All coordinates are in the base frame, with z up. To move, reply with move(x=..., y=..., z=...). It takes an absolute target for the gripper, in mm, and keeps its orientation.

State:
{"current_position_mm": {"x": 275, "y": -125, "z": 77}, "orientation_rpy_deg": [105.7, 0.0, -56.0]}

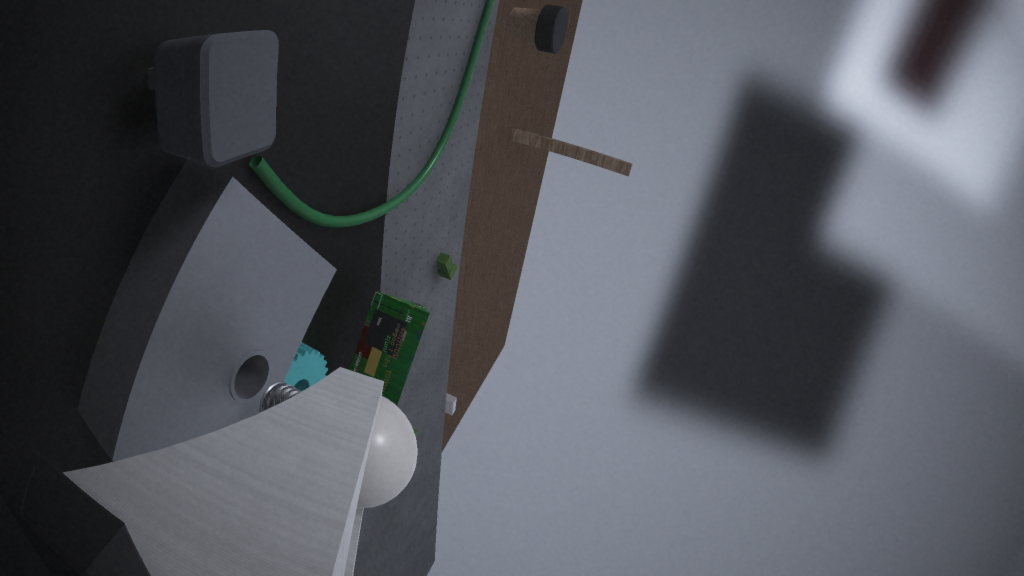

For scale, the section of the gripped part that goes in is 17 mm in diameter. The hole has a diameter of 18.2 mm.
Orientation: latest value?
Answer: [105.7, 0.0, -56.0]
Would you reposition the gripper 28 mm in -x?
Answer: move(x=247, y=-125, z=77)
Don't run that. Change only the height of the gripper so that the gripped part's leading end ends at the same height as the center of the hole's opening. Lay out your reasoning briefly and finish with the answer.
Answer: Now at {"x": 275, "y": -125, "z": 77}
Move by {"x": 0, "y": 0, "z": -12}
x: 275 + 0 = 275
y: -125 + 0 = -125
z: 77 - 12 = 65
Answer: move(x=275, y=-125, z=65)
